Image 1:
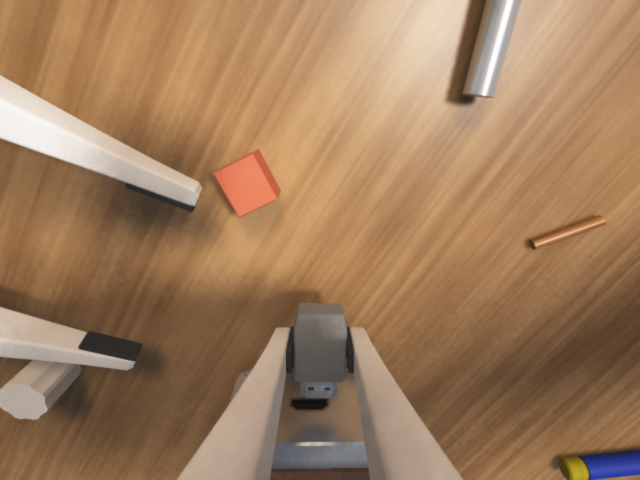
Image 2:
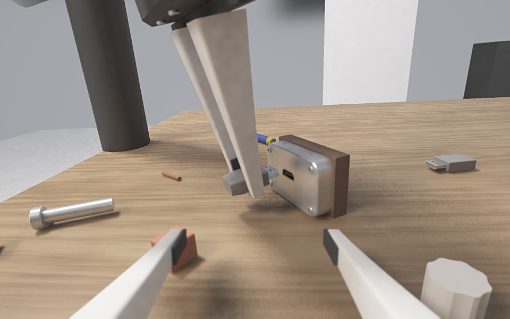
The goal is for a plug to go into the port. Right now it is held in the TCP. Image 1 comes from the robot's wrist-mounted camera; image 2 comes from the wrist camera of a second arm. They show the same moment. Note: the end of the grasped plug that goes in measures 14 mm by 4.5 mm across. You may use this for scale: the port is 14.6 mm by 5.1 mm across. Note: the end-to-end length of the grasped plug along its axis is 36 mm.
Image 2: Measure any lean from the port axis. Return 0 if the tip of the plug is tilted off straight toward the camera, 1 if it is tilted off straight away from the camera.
0
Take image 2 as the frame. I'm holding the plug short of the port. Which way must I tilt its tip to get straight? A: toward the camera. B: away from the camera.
B
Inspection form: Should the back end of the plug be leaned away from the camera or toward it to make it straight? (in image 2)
The back end should be leaned 3° toward the camera.
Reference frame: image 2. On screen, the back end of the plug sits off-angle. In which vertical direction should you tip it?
Up
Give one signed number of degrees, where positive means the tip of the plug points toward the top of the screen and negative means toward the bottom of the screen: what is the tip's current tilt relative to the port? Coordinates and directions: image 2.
5
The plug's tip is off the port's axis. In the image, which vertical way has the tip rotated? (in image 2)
Up
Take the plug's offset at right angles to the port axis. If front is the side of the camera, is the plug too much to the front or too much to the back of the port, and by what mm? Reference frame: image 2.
Too much to the back, 1 mm.
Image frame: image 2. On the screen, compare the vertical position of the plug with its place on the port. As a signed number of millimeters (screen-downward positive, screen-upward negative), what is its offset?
-5 mm
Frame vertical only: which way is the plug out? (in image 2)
Toward the top
